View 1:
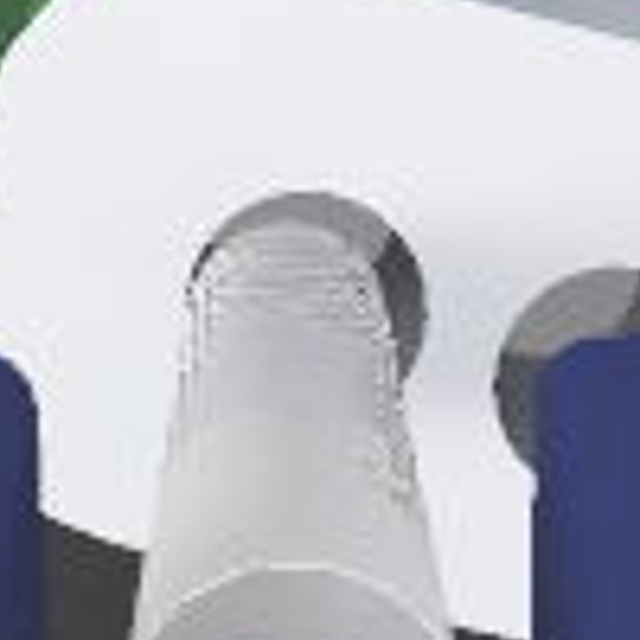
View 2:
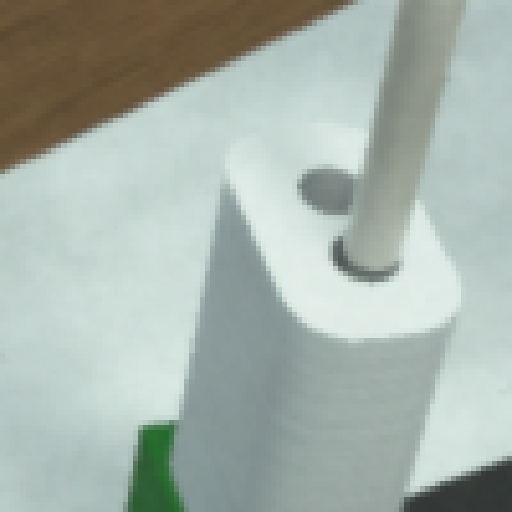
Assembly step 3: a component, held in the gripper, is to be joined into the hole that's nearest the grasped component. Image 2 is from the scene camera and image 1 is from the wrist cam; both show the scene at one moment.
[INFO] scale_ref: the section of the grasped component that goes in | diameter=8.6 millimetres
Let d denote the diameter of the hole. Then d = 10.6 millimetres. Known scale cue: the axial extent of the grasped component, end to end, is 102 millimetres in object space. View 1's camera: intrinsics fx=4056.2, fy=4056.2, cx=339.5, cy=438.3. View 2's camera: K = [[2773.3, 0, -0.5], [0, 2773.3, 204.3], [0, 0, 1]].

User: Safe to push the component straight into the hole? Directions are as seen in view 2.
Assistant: Yes. It's lined up and straight, so guide it straight in.
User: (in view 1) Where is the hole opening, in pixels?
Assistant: (306, 311)
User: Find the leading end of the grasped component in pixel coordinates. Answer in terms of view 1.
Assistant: (286, 317)
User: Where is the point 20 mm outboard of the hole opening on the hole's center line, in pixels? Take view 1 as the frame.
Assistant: (310, 379)
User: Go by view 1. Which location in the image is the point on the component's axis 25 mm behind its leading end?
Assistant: (288, 409)
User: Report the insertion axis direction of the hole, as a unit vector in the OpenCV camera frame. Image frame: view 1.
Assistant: [-0.02, -0.16, 0.99]
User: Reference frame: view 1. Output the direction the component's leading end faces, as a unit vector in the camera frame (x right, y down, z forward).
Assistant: [-0.02, -0.16, 0.99]
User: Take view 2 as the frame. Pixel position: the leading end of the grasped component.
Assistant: (371, 252)
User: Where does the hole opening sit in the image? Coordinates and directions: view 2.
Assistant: (365, 256)
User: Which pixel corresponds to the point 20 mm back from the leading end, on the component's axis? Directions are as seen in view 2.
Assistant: (396, 150)
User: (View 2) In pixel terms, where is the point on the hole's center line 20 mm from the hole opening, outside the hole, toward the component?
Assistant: (390, 155)
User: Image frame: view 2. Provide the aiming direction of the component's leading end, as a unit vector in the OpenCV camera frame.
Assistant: [-0.08, 0.72, 0.69]
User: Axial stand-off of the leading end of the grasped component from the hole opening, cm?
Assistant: 0.17 cm
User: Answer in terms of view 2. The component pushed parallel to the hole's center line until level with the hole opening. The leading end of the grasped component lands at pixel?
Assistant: (369, 260)
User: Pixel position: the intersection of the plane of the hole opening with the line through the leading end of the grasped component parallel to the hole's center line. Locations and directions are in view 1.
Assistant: (286, 312)
